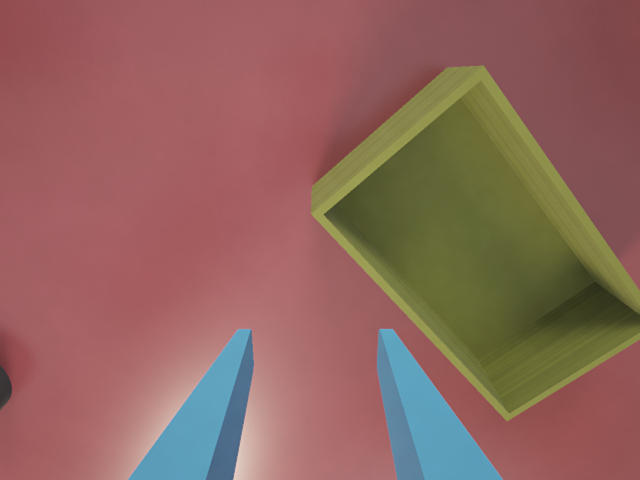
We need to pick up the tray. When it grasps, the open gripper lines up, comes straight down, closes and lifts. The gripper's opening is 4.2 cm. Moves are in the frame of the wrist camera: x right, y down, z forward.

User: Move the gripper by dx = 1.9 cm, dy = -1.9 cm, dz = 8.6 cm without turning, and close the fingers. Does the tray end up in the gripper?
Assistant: No

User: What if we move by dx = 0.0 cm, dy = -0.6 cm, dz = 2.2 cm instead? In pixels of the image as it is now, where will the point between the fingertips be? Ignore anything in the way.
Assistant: (316, 316)

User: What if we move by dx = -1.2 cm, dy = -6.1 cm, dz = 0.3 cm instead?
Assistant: (280, 167)

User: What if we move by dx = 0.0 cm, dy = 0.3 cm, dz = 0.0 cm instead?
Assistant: (315, 357)

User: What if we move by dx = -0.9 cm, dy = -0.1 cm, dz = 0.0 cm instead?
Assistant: (287, 344)

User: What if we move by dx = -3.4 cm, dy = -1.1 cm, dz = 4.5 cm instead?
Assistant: (238, 297)

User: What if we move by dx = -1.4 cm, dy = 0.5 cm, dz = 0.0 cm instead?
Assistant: (273, 362)

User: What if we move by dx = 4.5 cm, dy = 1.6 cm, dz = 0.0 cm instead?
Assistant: (450, 393)
